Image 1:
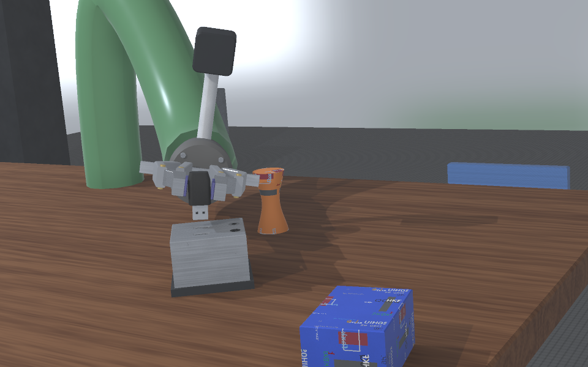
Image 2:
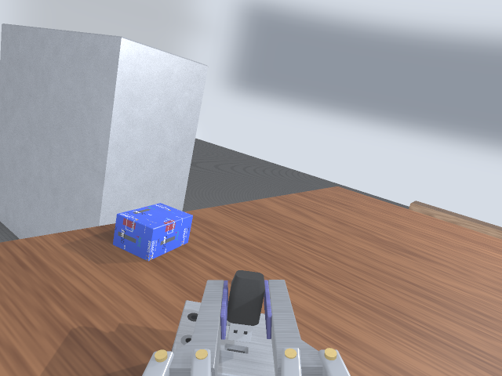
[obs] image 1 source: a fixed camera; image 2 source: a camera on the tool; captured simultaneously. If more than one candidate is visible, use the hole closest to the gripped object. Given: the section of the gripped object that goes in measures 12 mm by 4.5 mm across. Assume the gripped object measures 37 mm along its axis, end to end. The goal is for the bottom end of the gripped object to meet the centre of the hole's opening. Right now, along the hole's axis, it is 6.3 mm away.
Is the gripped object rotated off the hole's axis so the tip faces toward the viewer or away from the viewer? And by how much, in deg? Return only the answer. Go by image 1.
0.0°

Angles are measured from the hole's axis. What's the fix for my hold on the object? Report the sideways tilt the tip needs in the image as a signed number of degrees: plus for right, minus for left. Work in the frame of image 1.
3.2°

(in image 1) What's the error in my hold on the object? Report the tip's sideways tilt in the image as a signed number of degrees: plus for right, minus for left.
-3.2°

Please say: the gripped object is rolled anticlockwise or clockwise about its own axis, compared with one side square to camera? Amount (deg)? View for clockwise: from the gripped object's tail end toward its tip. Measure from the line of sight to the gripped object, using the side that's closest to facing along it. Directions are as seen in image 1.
Unclear from this view: somewhere between 5.0° clockwise and 26.0° anticlockwise. A closer look or another angle would help.

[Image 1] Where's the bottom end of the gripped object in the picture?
[200, 219]

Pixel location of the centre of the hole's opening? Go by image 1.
[201, 227]

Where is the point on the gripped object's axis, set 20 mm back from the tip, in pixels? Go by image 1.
[199, 194]

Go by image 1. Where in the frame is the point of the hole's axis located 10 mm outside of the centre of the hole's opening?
[200, 214]

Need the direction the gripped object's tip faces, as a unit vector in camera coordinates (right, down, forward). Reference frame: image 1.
[0.02, 0.98, 0.20]

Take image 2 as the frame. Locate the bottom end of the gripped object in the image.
[238, 338]

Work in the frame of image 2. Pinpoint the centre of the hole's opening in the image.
[236, 348]

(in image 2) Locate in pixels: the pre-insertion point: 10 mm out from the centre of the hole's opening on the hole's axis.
[240, 332]

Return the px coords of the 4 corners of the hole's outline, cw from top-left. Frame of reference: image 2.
[225, 343], [248, 347], [248, 353], [224, 350]

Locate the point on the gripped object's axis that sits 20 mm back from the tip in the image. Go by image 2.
[244, 305]

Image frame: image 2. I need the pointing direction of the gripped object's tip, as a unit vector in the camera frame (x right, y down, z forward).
[-0.16, 0.96, 0.23]

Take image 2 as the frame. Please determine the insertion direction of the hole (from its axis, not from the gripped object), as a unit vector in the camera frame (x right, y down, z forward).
[-0.21, 0.95, 0.23]

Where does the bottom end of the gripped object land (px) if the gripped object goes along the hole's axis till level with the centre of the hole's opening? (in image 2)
[236, 348]

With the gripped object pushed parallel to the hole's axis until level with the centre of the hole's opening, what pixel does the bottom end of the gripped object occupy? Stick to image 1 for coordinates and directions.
[201, 227]

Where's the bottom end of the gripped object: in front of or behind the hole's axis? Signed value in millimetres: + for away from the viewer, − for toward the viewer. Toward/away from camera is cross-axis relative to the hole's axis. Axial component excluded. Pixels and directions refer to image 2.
0
